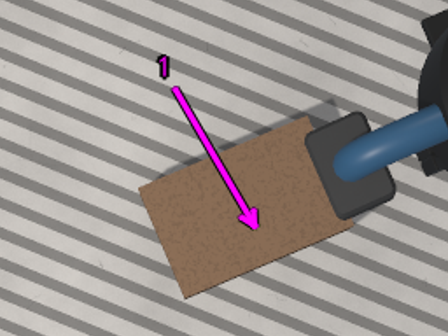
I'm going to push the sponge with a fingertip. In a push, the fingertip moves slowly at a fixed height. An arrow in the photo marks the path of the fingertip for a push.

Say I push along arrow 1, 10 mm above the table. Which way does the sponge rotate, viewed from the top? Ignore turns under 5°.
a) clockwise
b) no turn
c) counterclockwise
b

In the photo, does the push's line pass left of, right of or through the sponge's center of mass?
Through it

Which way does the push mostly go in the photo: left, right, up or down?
down
